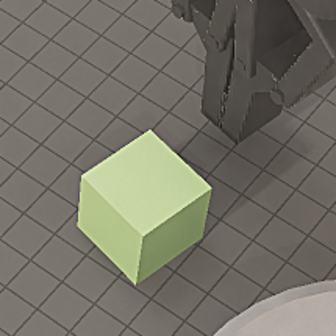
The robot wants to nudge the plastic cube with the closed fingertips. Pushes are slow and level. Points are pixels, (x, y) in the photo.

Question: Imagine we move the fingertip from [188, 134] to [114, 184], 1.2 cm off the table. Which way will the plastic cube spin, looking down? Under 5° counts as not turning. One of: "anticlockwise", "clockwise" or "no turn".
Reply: anticlockwise
